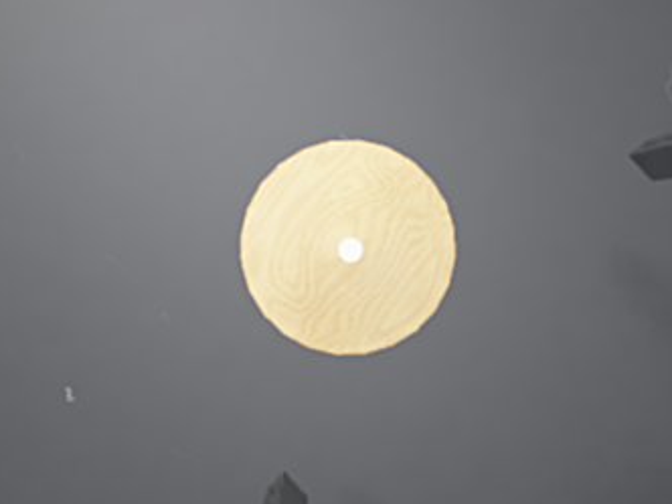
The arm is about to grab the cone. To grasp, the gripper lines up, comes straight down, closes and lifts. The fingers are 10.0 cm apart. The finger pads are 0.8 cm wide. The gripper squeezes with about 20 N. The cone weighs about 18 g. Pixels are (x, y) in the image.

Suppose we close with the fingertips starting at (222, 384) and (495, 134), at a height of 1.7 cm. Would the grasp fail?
Yes
